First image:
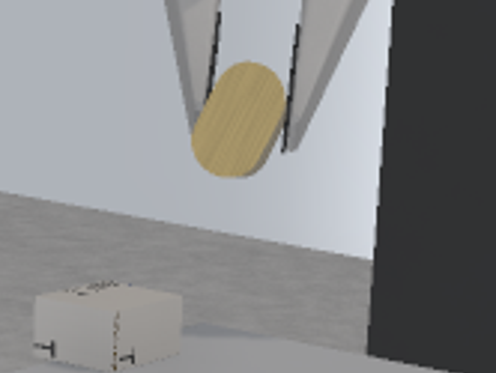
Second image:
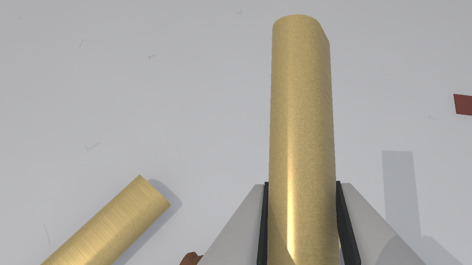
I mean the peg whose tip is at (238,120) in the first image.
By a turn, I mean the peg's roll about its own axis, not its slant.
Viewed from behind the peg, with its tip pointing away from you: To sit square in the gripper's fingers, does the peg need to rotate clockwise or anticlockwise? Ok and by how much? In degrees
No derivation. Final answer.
Clockwise, 20°

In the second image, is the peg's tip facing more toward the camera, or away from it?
Away
